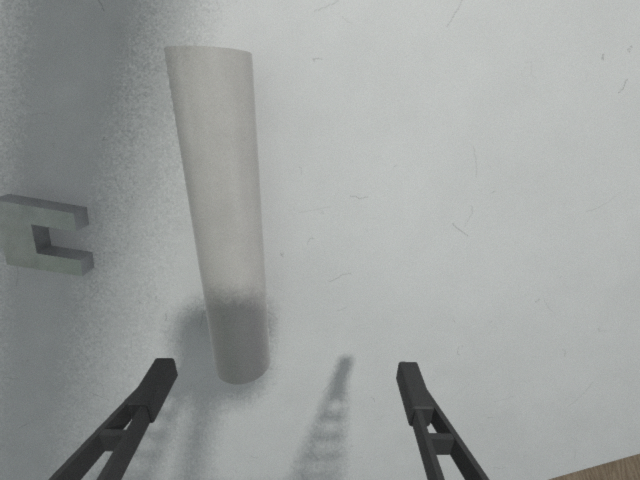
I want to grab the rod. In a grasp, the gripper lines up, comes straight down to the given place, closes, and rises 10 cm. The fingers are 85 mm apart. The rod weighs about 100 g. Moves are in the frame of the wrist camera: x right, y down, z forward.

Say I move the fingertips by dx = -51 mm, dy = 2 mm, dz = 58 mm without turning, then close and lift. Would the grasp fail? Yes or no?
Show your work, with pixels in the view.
Open fingertips: [133, 329] and [283, 332]
Their height above the table: 9 mm
Way in: clear.
The fingers overlap it by 22 mm from their tips.
Width at the pads: 31 mm
Once gripped, the pads press on it about 5° from head-on.
Weight: about 100 g
Center of mass: [230, 240], 60 mm horizontally from the middle of where it's gripped
The pads can hold that.
Answer: No

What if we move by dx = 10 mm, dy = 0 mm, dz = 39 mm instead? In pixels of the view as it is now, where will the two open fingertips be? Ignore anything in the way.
[232, 335] and [398, 338]

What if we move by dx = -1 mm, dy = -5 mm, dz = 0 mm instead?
[173, 354] and [393, 357]
